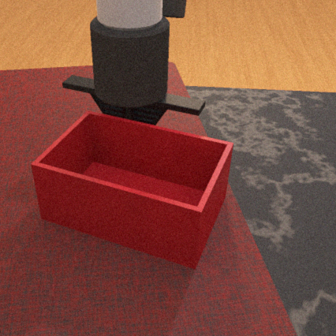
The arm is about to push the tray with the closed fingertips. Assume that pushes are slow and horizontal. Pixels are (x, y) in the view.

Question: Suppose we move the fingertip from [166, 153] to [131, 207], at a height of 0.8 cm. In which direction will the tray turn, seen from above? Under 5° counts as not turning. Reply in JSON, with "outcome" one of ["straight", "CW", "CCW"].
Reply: {"outcome": "straight"}
